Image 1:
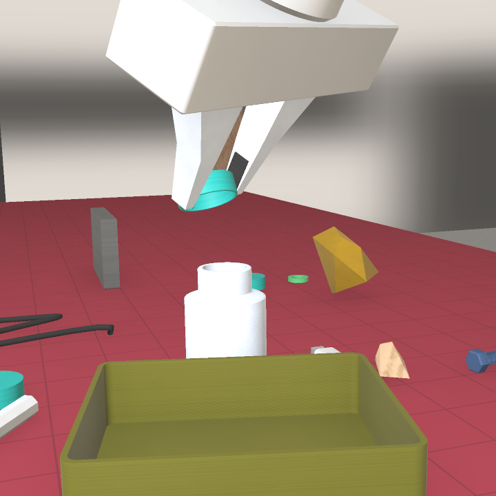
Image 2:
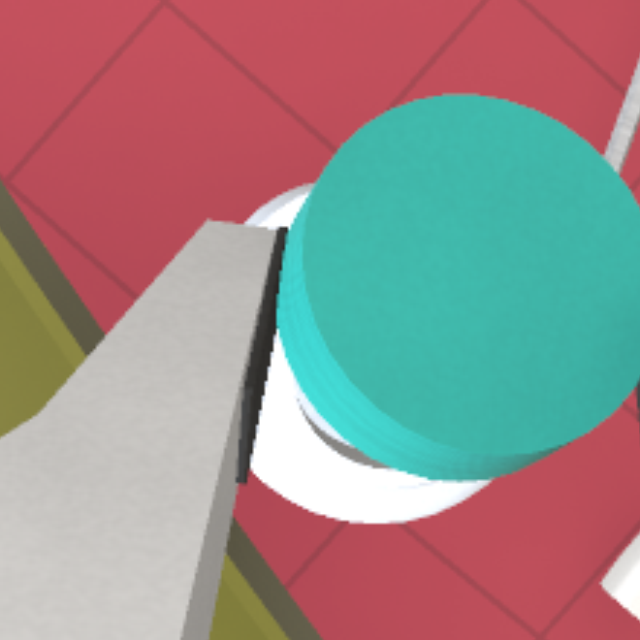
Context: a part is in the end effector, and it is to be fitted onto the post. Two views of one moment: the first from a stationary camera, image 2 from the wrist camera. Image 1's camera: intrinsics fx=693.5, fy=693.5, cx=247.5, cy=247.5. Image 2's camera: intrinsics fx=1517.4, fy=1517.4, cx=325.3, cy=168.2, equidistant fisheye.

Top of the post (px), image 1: (224, 267)
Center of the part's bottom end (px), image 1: (208, 201)
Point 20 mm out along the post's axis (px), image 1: (223, 230)
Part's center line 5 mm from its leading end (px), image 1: (206, 192)
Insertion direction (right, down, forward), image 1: [0.02, 0.99, 0.17]
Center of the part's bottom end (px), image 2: (447, 308)
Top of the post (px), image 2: (395, 367)
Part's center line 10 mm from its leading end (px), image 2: (483, 273)
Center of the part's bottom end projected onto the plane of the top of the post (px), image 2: (402, 283)
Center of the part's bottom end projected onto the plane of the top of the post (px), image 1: (210, 265)
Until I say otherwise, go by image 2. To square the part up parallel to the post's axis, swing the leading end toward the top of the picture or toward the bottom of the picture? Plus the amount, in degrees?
Up, 22°
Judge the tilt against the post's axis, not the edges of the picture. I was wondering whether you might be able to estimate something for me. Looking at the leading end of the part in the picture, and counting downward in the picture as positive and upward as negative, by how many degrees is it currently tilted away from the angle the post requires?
+22°
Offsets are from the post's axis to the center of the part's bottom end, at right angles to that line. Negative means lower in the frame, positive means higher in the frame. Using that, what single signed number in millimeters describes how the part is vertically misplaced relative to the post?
+9.9 mm
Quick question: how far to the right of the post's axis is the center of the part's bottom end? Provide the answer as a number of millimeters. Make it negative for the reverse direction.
+0.8
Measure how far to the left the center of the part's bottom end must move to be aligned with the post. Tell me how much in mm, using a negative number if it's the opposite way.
+0.8
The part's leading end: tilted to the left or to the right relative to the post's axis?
Left
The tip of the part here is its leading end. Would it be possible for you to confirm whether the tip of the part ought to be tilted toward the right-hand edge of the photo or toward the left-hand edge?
It ought to be tilted toward the right-hand edge.
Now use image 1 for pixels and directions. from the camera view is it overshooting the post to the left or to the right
to the left
